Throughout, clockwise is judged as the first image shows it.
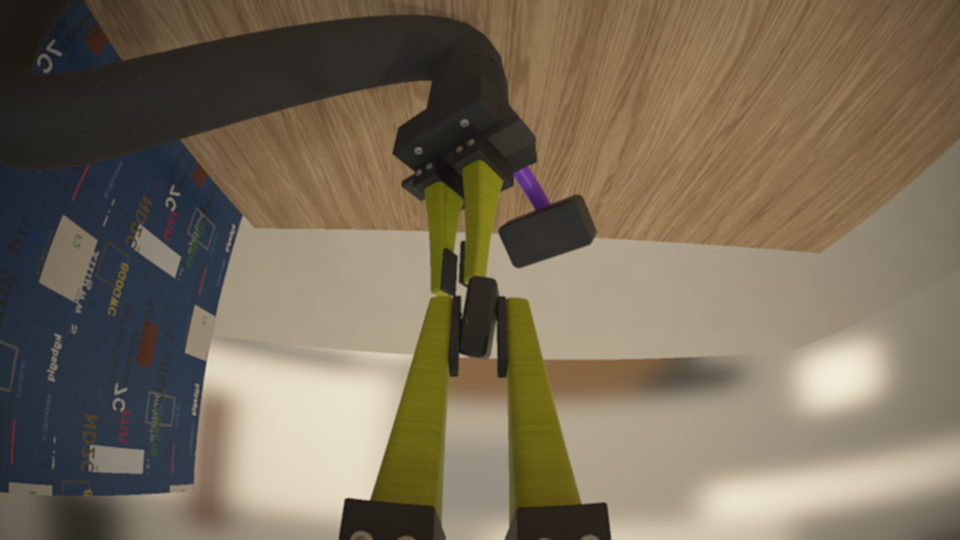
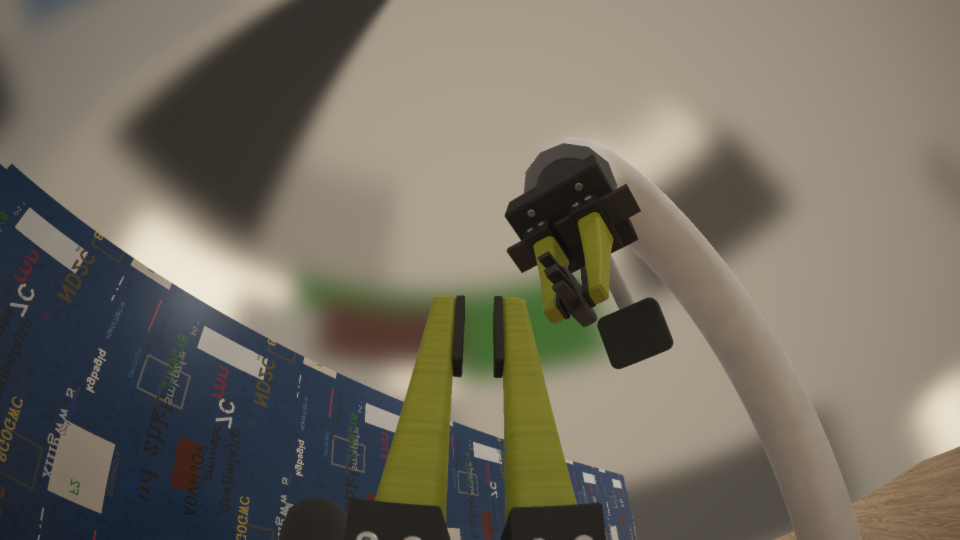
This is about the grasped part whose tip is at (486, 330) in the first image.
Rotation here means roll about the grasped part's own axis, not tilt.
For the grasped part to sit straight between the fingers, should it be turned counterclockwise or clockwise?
counterclockwise
